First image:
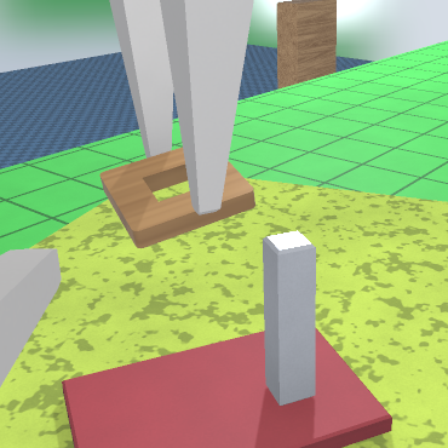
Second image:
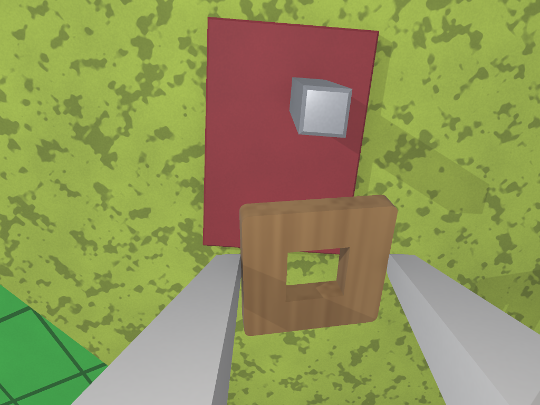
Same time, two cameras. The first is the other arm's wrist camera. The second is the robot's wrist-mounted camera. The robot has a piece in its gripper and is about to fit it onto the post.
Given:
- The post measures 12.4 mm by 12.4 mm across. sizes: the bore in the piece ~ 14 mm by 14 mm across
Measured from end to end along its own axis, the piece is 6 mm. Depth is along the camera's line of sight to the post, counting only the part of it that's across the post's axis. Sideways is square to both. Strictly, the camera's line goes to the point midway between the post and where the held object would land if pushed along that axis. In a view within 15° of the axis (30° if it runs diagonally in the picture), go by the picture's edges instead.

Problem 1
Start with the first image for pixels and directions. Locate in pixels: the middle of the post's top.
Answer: (288, 240)
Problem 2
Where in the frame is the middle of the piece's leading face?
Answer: (177, 198)
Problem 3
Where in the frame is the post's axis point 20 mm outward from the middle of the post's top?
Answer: (288, 178)
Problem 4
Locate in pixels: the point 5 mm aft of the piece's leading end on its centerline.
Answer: (175, 183)
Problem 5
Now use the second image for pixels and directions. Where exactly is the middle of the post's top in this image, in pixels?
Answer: (325, 112)
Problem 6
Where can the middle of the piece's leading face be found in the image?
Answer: (310, 260)
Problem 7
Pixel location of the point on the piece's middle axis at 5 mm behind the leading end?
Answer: (316, 273)
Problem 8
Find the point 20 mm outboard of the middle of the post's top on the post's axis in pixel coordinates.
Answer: (338, 124)
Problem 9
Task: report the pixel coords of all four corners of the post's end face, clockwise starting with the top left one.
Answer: (307, 89), (348, 93), (343, 134), (303, 131)
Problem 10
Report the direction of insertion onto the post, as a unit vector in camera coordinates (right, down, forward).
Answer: [0.00, -0.33, 0.94]
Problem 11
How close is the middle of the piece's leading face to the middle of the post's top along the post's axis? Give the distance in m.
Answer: 0.0183 m
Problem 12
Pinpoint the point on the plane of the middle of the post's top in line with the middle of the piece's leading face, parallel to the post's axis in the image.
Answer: (304, 229)
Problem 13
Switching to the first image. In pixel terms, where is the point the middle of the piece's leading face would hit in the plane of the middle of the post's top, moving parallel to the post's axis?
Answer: (181, 257)
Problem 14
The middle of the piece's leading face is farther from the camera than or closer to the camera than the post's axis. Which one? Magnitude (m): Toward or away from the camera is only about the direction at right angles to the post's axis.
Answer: Closer, 0.0082 m
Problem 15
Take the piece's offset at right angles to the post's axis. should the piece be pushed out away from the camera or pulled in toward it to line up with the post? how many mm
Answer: pushed out away from the camera, 8.2 mm
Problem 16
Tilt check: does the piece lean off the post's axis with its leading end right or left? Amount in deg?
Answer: Right, 5.0 deg
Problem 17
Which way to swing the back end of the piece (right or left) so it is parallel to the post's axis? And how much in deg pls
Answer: Right, 5.0 deg
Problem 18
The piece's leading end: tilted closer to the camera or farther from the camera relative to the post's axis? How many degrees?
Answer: Farther, 12.3 deg
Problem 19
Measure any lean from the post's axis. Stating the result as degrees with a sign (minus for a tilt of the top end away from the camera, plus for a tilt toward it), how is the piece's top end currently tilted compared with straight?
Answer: +12.3°
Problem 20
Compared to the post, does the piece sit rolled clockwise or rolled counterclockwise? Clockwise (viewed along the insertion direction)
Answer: Counterclockwise
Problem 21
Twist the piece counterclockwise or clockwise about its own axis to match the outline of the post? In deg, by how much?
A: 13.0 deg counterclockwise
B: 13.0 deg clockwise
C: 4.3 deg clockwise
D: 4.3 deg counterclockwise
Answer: C
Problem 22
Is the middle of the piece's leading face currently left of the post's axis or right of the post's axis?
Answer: Left
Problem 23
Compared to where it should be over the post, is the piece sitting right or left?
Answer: left
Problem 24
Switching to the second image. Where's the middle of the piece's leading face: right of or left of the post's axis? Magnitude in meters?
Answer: Left, 0.0165 m
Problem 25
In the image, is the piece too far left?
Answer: Yes
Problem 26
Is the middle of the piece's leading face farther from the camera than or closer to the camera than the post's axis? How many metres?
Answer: Farther, 0.0281 m
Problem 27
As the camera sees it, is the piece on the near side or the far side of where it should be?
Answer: the far side
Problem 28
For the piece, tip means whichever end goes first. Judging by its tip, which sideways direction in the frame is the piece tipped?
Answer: Left
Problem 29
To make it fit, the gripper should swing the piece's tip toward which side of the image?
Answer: Right
